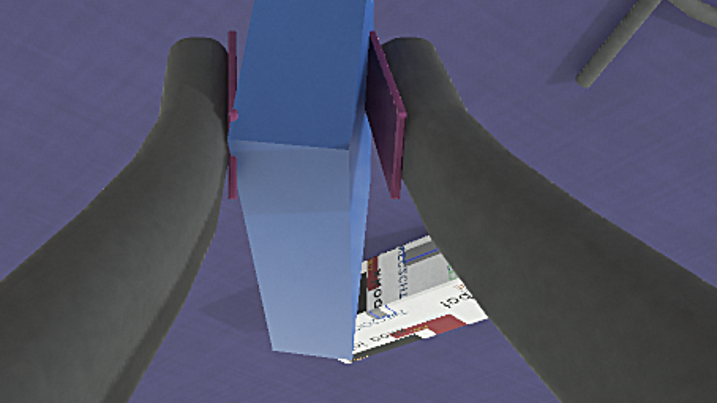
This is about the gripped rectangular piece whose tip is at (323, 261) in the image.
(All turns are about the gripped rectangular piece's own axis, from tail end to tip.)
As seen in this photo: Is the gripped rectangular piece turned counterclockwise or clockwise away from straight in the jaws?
clockwise
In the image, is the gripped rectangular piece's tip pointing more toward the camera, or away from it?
away
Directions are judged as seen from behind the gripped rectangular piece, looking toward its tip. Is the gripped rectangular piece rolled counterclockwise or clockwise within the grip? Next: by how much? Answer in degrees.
clockwise, 10°
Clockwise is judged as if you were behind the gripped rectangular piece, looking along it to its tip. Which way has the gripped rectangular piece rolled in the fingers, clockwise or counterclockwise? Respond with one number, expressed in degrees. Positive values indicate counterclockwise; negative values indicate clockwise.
-10
